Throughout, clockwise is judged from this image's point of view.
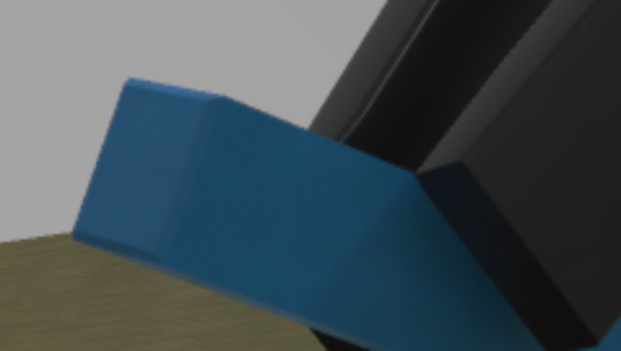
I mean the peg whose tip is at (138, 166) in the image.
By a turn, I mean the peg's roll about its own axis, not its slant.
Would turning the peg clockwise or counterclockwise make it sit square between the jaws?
counterclockwise
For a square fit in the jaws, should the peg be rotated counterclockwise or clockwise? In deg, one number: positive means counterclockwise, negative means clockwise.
+20
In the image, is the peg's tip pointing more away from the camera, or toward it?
toward
